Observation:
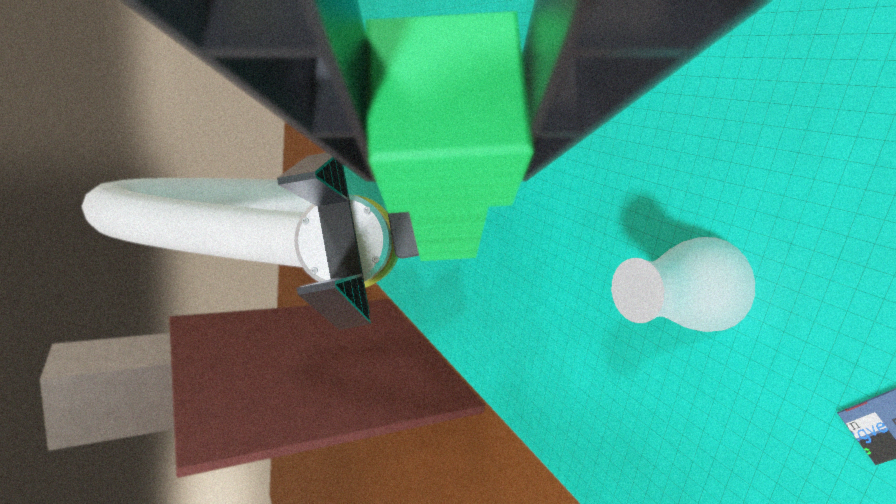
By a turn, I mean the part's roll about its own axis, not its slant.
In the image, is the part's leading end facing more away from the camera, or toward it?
away

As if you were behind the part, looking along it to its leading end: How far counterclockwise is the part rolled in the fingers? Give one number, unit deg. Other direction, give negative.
4

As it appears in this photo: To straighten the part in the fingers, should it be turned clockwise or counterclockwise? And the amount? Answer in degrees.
4° clockwise

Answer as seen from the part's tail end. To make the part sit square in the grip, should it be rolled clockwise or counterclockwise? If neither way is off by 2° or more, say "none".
clockwise
